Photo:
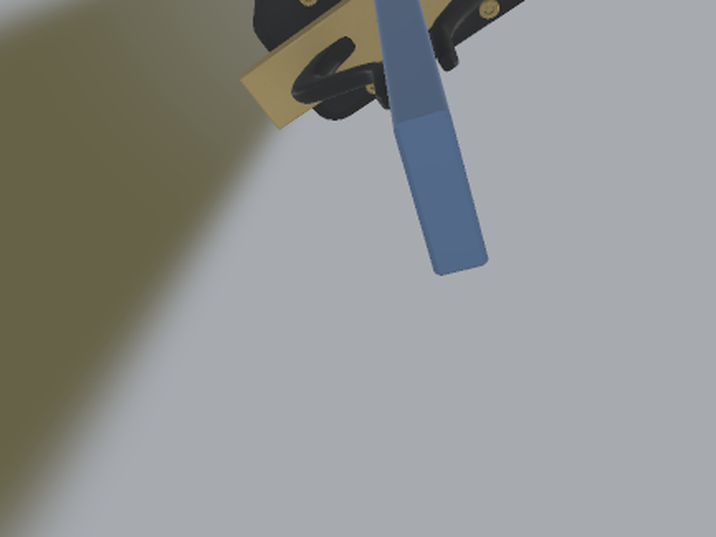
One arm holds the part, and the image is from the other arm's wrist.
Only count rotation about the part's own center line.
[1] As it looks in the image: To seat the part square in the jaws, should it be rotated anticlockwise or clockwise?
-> Anticlockwise
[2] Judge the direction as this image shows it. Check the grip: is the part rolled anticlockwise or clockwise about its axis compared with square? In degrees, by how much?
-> 18 deg clockwise
